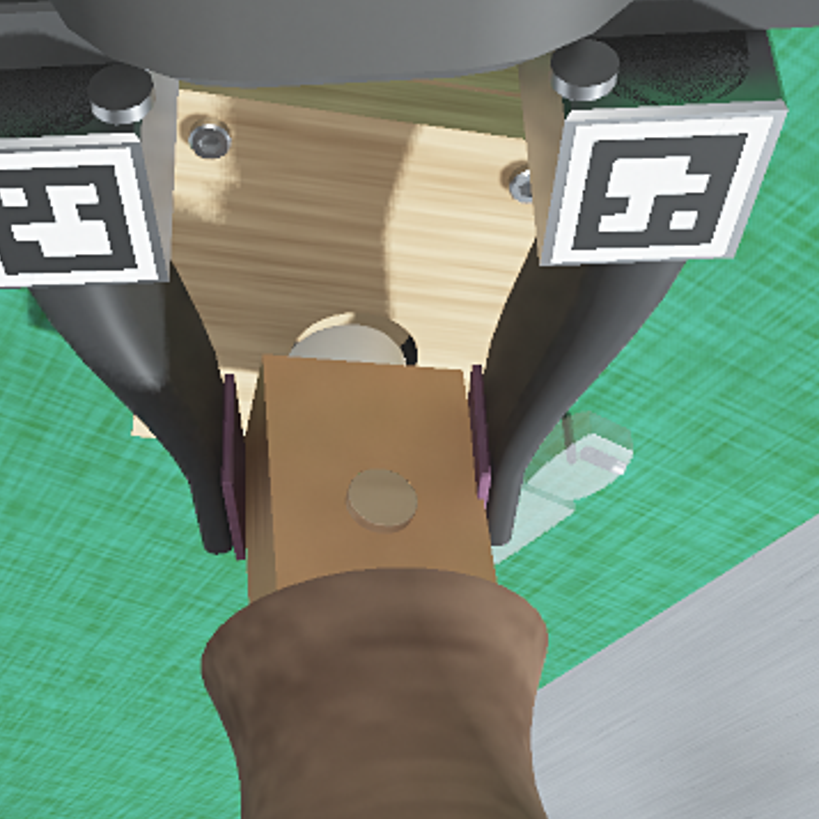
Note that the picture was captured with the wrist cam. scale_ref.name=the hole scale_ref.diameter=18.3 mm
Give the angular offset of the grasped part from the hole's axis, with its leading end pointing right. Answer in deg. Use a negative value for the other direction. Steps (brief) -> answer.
Leading end at (343, 366)
50 mm back along its center line: (375, 678)
If it were straight, that would be at (353, 680)
The difference has a component of 21.5 px right
At about 8.26 px/mm, that's 21.5 / 8.26 = 2.6 mm
Its back end leans asin(2.6 / 50) = 3° that way, so its leading end points left
Answer: -3

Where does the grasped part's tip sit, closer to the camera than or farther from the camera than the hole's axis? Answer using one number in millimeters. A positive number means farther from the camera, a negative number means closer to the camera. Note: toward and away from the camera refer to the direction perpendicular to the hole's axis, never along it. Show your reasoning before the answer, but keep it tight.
Leading end at (343, 366), hole at (353, 359)
Gap along the axis ≈ 2.8 mm
Pushed straight in, it lands at (342, 351)
Its miss has a component of 8.6 px closer to the camera
Scale that way ≈ 4.9 px/mm
Offset = 8.6 / 4.9 = 1.8 mm
Answer: -1.8

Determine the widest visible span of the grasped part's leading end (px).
116 px

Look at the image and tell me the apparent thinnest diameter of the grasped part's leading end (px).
80 px

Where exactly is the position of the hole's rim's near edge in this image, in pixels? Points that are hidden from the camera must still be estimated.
(352, 313)

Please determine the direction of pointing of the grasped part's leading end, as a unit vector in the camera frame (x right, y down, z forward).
[-0.05, -0.87, 0.49]

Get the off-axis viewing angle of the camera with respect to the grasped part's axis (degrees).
48 degrees

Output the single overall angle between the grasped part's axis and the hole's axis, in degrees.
3 degrees
